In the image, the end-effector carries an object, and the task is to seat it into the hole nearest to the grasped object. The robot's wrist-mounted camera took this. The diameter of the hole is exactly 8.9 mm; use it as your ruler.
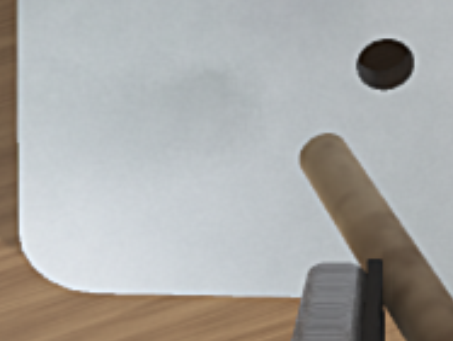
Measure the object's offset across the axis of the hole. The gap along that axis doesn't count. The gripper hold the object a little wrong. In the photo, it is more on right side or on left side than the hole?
Left side

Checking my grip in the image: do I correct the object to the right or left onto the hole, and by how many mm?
Right, 11.1 mm

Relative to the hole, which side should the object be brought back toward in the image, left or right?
Right

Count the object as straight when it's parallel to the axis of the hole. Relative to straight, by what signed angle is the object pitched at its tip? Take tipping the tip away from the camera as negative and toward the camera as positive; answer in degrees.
+2°

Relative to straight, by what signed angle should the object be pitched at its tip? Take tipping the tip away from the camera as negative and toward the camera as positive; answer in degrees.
-2°

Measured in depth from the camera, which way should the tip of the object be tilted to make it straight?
Away from the camera

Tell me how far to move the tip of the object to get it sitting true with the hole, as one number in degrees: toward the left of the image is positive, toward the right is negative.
-15°
